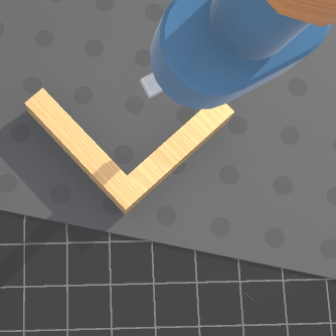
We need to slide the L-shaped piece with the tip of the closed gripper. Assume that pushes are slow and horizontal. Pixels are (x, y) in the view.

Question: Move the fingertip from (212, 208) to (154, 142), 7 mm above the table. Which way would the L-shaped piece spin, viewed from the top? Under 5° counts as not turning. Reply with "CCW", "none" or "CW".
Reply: CCW
